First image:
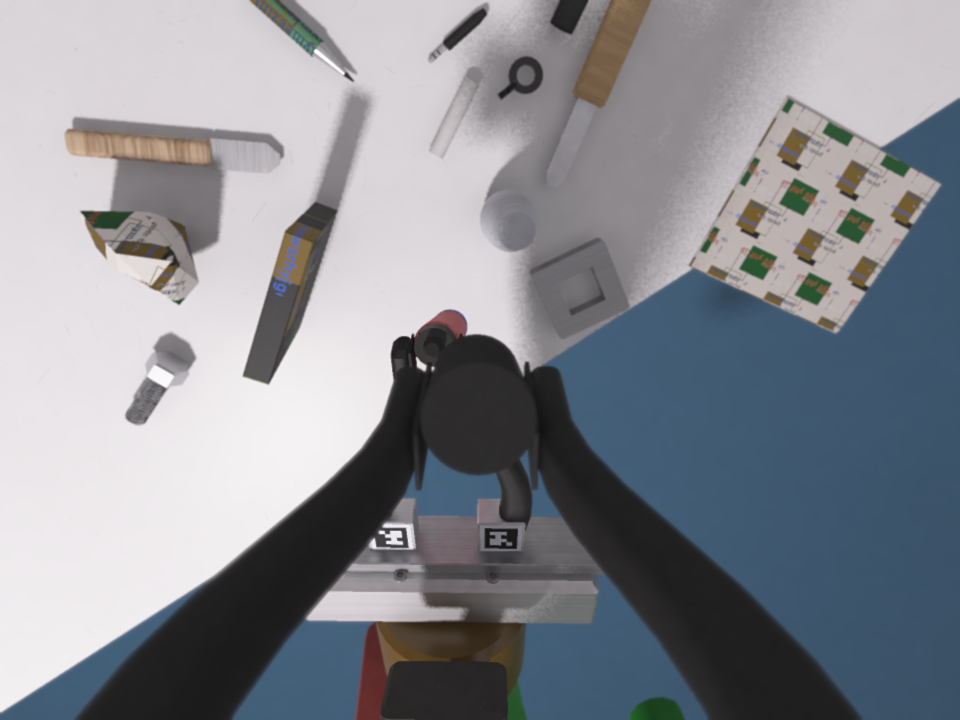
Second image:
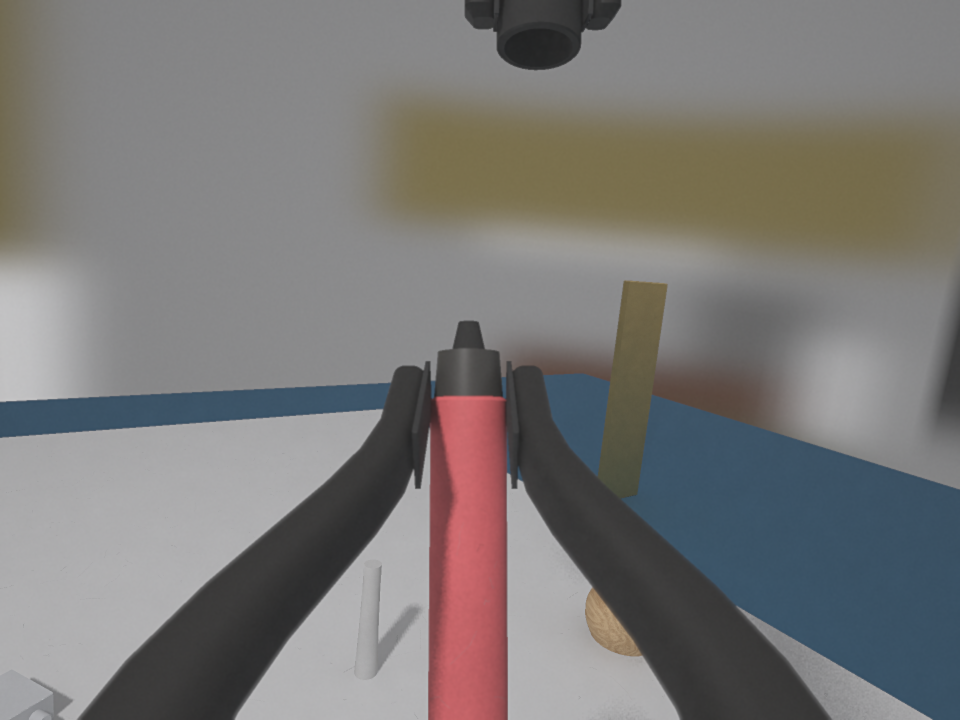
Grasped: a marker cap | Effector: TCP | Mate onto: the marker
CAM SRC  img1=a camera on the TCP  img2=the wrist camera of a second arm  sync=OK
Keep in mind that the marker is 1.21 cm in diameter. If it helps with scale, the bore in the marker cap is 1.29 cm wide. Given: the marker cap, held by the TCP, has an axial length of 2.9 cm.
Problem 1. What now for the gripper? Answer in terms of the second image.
Swing the marker cap's back end 2° further from the camera, pivoting on its leading end. Shift the marker cap 13 mm to the left and 2 mm nearer to the camera. Then guide it straight on.
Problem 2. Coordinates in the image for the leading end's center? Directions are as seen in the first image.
(476, 376)
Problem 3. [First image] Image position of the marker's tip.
(432, 349)
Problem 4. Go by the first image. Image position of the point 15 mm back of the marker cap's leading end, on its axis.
(477, 395)
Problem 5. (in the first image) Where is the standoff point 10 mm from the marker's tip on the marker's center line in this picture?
(428, 354)
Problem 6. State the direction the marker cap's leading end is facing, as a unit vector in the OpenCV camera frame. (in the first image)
[-0.02, -0.18, 0.98]
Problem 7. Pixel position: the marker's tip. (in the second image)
(468, 322)
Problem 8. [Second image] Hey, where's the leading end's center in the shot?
(538, 48)
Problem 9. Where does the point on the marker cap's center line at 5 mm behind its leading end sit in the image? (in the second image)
(539, 23)
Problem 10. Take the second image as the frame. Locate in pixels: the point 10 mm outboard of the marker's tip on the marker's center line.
(468, 266)
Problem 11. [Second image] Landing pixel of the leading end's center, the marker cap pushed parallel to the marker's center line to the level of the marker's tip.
(541, 323)
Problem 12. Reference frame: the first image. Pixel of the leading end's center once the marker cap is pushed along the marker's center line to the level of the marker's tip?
(480, 345)
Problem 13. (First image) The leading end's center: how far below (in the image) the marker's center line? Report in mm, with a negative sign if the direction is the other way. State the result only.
-1
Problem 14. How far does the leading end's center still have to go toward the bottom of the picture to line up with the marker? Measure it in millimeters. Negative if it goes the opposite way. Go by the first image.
1
